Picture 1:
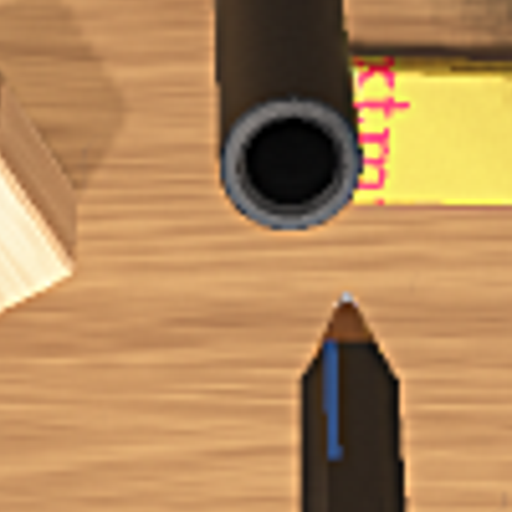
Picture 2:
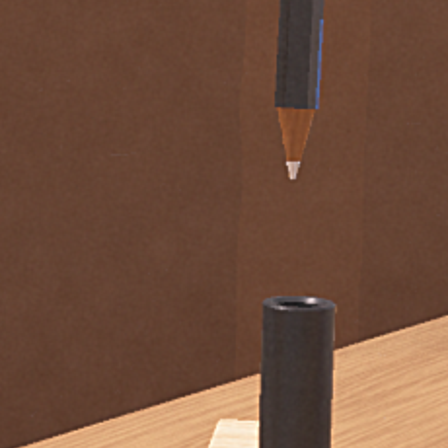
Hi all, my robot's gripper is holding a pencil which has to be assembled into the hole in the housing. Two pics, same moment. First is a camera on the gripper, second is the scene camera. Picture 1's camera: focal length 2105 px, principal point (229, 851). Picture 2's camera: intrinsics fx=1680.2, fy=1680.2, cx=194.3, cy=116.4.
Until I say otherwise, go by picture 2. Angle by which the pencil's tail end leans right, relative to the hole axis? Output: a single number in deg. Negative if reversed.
1

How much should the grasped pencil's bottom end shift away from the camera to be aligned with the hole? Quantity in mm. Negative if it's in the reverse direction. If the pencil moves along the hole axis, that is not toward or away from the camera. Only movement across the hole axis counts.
3.7

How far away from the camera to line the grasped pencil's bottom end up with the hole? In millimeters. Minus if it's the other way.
3.7

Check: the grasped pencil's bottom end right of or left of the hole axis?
Left

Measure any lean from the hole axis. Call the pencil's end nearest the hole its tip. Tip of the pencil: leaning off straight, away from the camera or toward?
Toward

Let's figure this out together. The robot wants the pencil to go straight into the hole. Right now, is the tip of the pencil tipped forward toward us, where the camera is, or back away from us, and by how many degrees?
Forward toward us, 2 degrees.

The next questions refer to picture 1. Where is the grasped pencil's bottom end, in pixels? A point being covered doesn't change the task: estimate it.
(346, 295)

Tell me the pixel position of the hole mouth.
(291, 166)

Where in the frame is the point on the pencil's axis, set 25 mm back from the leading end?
(351, 441)

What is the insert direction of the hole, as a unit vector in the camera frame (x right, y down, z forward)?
[-0.02, -0.71, 0.70]

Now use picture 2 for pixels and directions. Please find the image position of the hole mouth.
(299, 302)

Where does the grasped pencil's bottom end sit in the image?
(292, 179)

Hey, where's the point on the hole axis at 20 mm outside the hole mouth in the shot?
(302, 208)

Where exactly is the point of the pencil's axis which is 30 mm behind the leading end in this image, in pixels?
(300, 34)

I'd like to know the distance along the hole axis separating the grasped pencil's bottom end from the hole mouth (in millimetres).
26.4 mm

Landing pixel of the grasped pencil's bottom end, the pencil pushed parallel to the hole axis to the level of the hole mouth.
(288, 304)

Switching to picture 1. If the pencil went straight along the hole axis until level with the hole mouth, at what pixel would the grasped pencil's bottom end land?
(331, 165)

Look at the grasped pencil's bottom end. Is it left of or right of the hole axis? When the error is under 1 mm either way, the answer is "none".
Right

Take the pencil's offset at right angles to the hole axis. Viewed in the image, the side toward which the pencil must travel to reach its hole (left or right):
Left
